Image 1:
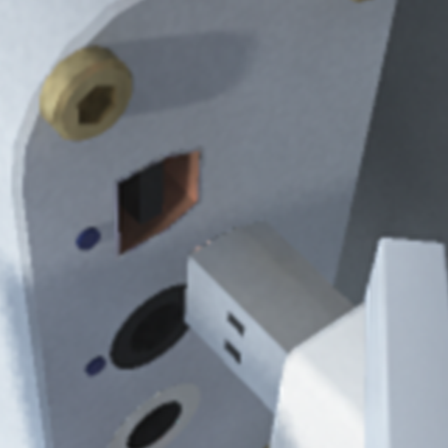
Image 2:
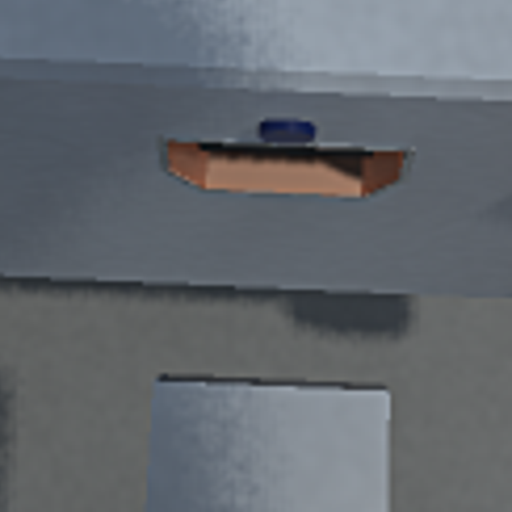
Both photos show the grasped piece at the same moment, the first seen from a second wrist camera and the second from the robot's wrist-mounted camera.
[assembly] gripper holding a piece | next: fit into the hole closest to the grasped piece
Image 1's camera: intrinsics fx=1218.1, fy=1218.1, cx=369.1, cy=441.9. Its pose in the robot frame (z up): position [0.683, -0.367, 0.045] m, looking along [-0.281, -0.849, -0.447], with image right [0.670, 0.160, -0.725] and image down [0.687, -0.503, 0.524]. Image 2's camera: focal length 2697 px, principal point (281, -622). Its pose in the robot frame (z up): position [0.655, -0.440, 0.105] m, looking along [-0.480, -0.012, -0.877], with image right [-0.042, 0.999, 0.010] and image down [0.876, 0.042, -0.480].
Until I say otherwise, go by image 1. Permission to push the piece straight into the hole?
Yes. It's lined up and straight, so guide it straight in.
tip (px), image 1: (223, 264)
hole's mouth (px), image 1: (158, 198)
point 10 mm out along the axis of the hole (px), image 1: (241, 283)
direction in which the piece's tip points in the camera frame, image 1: [-0.68, -0.68, 0.28]
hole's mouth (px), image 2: (284, 169)
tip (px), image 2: (271, 393)
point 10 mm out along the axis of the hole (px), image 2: (272, 463)
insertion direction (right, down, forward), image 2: [0.04, -0.88, 0.48]
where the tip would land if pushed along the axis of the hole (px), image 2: (280, 169)
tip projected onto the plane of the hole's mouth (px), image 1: (159, 199)
